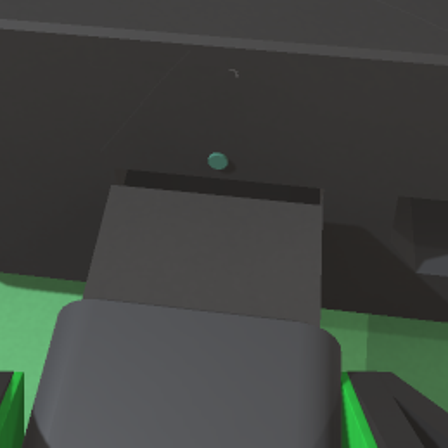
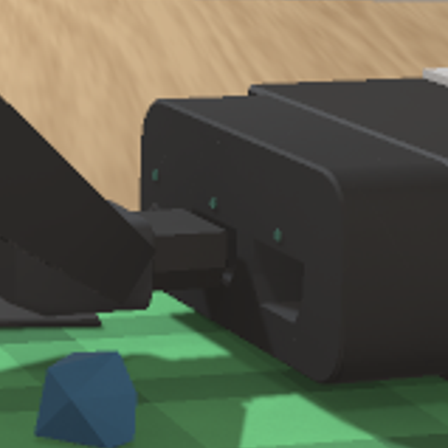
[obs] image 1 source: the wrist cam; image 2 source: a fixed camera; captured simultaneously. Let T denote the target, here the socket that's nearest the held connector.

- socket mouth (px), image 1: (216, 216)
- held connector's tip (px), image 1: (215, 230)
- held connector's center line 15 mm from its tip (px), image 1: (198, 355)
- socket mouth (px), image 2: (213, 248)
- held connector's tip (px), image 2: (204, 249)
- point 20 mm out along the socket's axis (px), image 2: (118, 254)
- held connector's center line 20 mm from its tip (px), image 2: (109, 255)
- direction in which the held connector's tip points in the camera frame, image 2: [0.93, -0.02, 0.37]
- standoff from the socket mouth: 1.9 mm
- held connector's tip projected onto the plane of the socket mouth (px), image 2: (213, 248)
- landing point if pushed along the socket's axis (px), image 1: (216, 216)
